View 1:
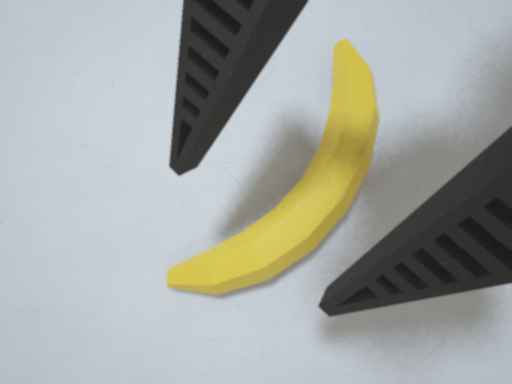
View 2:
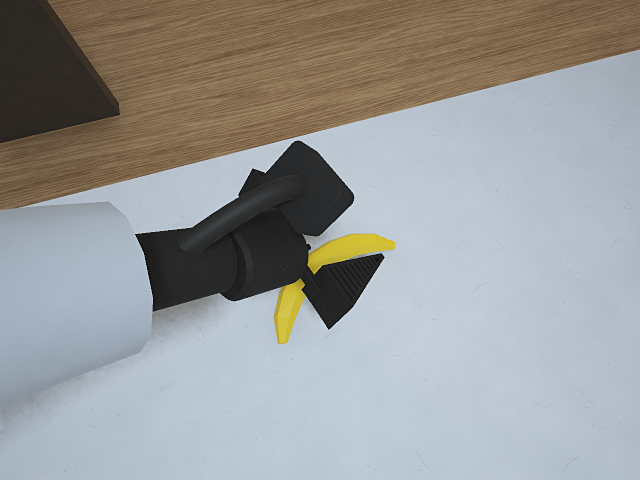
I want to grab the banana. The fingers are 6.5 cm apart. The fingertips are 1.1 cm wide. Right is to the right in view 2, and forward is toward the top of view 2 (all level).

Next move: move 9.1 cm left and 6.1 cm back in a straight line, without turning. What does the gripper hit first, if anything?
Nothing
